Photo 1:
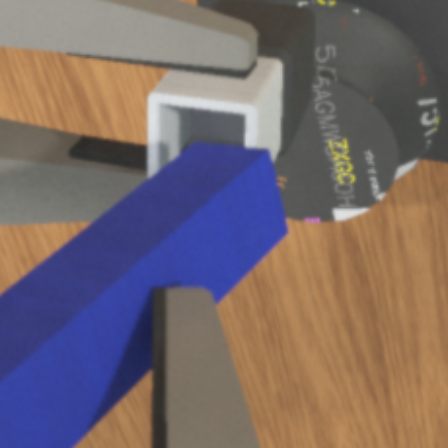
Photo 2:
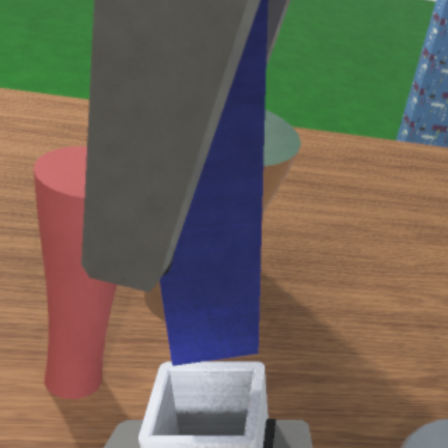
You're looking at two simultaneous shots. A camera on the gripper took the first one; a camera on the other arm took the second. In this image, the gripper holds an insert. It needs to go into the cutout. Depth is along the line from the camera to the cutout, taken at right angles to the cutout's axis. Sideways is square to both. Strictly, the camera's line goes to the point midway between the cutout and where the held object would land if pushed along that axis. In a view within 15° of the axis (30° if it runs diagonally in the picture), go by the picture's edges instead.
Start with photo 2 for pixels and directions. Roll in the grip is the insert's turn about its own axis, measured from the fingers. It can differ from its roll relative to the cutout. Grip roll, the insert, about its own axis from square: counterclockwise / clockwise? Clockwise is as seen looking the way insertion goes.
counterclockwise
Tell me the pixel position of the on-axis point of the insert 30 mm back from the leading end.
[204, 212]
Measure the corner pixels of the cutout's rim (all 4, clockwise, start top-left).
[169, 369], [253, 369], [243, 434], [151, 434]
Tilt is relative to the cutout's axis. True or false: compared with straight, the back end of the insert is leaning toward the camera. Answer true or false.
true
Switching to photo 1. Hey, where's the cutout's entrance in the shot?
[201, 150]
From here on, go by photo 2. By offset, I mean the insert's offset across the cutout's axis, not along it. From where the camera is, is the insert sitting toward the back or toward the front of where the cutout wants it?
back
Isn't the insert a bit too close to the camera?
No
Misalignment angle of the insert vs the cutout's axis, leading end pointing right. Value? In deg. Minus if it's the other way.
-1
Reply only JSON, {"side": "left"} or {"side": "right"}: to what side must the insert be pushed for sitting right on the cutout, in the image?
{"side": "left"}
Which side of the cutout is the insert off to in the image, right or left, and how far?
Right, 2.5 mm
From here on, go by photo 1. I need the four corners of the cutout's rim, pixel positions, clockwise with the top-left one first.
[158, 104], [245, 115], [243, 196], [158, 184]
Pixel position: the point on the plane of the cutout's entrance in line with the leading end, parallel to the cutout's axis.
[255, 160]
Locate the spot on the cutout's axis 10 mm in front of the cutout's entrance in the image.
[183, 179]
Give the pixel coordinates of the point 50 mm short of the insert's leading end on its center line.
[11, 389]
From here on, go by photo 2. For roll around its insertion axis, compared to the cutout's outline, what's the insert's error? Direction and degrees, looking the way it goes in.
Counterclockwise 14°
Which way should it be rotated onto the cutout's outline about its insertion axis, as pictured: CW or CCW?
CW
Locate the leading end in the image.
[211, 324]
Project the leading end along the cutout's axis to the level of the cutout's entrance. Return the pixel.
[215, 362]
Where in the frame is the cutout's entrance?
[204, 400]
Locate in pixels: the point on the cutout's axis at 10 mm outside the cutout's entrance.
[198, 353]
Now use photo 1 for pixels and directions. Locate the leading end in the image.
[243, 184]
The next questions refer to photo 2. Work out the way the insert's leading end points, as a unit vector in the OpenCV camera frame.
[-0.10, 0.64, 0.76]
